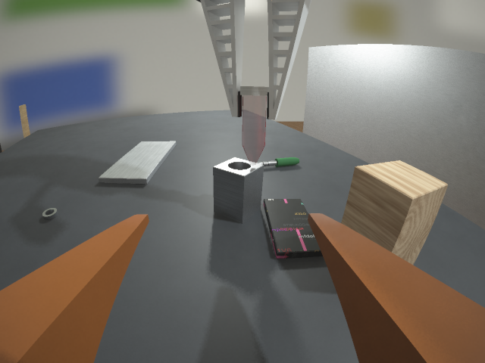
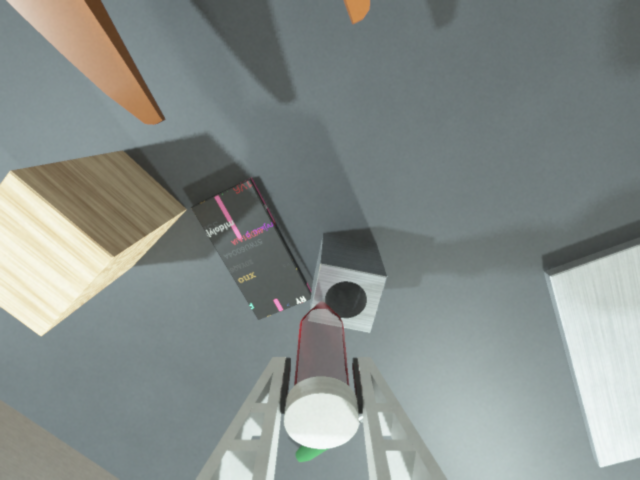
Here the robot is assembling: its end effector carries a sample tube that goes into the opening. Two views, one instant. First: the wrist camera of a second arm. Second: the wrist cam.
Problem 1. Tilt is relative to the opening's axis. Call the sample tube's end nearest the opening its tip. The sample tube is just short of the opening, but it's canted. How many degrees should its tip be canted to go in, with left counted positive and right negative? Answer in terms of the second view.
-2°
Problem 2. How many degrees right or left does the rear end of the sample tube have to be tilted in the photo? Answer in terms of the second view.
2° left.
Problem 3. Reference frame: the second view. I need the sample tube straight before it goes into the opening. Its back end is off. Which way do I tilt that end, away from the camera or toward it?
Toward the camera.
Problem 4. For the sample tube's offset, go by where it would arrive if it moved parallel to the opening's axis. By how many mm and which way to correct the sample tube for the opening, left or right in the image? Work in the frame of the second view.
11.2 mm right
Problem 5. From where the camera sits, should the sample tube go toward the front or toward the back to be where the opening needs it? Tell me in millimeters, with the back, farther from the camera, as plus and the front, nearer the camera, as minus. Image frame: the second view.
-1.9 mm
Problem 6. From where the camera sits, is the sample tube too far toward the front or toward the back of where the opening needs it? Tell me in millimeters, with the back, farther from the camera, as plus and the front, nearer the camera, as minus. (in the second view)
+1.9 mm
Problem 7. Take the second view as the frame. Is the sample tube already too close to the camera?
No
